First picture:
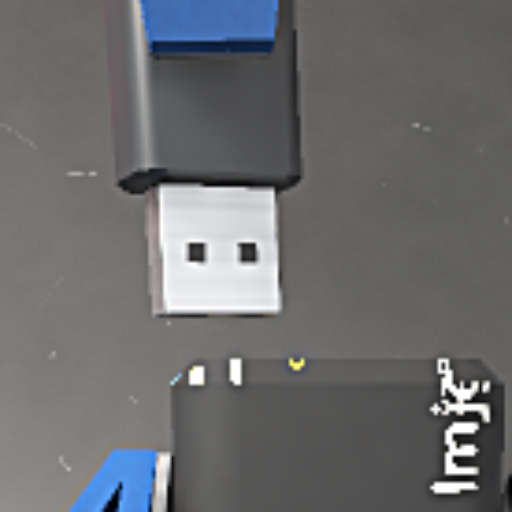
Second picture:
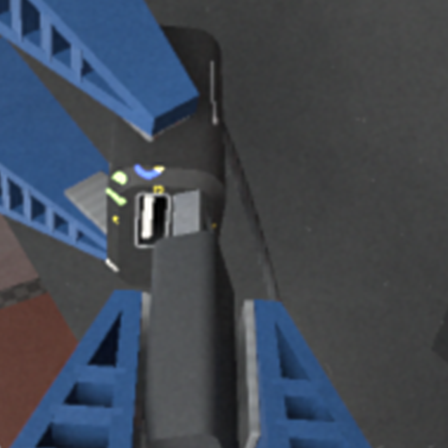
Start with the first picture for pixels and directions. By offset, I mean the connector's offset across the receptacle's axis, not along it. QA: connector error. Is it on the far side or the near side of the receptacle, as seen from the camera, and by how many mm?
Far side, 7 mm

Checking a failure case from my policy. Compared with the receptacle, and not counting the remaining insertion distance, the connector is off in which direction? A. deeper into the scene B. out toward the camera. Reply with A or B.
A

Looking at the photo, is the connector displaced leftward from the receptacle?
Yes

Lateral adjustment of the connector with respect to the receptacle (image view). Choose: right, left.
Right

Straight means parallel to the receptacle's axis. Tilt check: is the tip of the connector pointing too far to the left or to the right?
right
